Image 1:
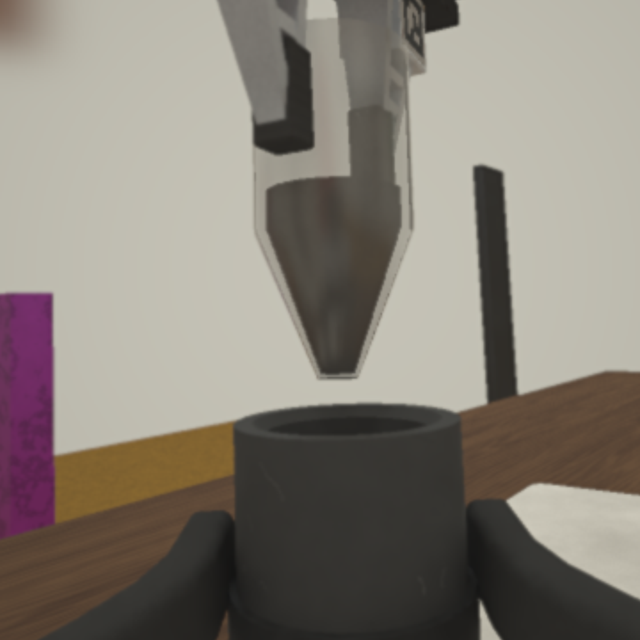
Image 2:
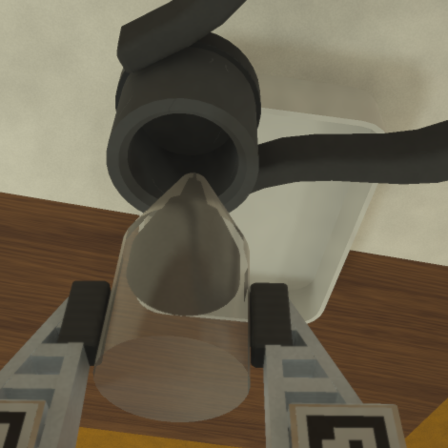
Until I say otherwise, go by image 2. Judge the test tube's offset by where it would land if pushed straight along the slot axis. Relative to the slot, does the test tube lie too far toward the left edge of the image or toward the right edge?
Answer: It lies too far toward the right edge.
